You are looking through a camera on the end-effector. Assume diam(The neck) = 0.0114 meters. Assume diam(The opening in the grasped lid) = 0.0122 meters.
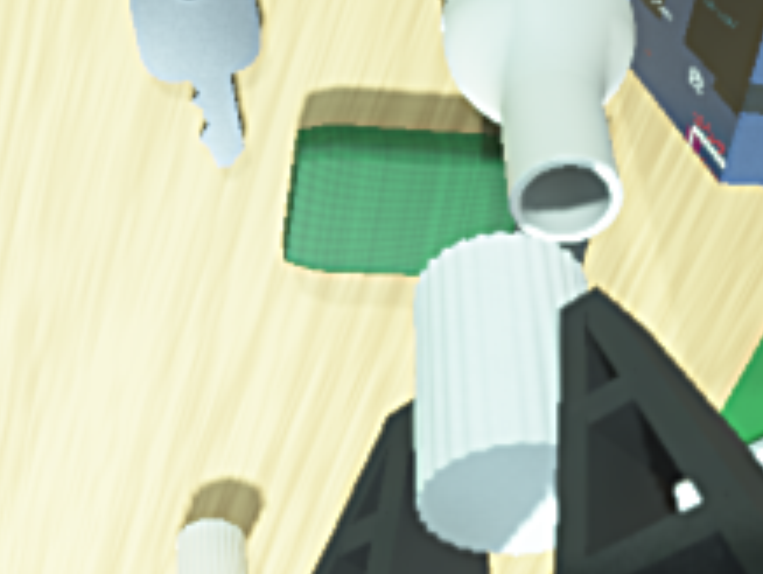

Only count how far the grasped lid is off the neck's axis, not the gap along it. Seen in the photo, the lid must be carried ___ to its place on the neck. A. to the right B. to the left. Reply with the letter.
A
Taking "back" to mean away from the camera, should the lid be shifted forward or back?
forward
